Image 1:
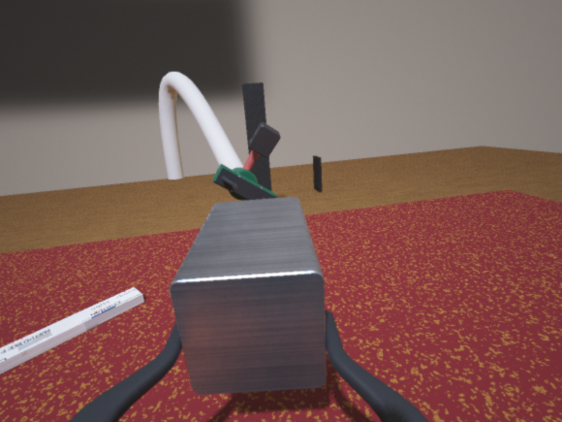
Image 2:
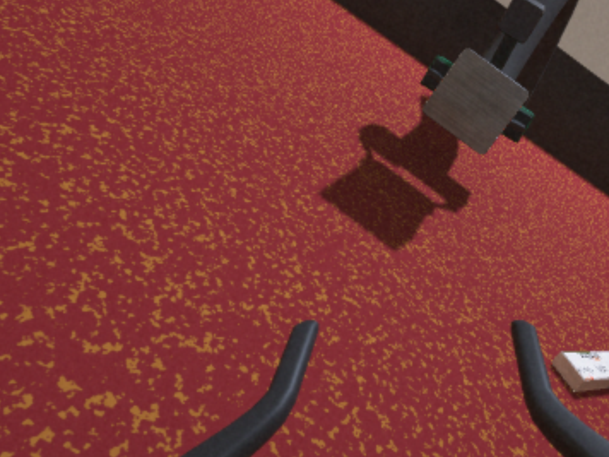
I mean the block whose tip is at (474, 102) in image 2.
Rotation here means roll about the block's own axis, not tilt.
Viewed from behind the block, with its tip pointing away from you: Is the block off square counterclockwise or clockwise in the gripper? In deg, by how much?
counterclockwise, 5 deg

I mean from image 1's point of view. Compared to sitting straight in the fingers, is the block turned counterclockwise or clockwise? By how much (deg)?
counterclockwise, 5 deg

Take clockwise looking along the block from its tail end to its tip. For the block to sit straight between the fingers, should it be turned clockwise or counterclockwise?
clockwise
